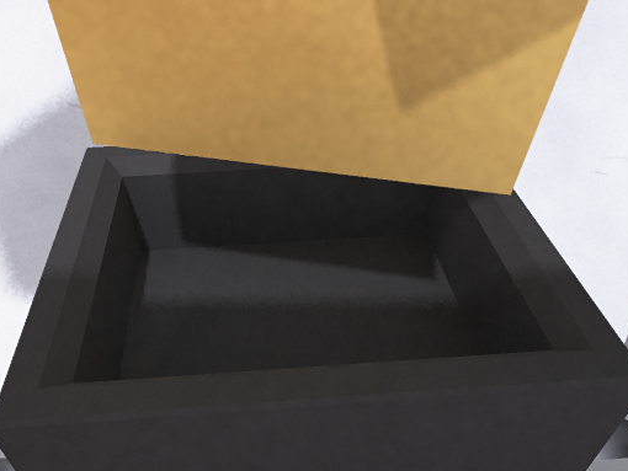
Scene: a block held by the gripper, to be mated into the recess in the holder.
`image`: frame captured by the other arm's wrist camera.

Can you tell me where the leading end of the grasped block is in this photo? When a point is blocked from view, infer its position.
(316, 87)
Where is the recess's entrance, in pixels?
(297, 232)
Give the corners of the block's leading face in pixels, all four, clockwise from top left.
(188, 14), (498, 39), (509, 196), (93, 145)
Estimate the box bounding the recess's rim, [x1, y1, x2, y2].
[66, 145, 561, 369]
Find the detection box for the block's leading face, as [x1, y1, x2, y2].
[93, 14, 509, 196]
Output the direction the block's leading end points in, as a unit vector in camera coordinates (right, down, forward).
[0.02, 0.64, 0.77]
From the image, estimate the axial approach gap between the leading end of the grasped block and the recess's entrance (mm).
13 mm
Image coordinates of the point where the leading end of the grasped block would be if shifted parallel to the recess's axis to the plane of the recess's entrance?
(312, 206)
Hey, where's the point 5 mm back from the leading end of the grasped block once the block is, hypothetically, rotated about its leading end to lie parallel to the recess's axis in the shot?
(318, 29)
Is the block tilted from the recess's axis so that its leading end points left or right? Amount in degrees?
left, 1°
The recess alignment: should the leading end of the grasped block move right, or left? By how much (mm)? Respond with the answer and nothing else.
left, 2 mm
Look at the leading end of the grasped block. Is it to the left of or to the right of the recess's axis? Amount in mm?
right, 2 mm
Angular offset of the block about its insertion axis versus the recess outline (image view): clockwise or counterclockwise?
clockwise
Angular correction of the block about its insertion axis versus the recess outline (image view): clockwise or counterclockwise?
counterclockwise
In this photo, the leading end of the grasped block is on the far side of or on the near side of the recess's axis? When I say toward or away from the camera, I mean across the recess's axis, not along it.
far side
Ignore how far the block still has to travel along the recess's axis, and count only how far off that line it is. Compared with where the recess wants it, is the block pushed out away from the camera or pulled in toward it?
Pushed out
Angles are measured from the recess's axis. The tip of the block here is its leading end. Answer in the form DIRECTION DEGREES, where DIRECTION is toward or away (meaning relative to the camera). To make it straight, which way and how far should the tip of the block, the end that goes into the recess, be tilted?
toward 7
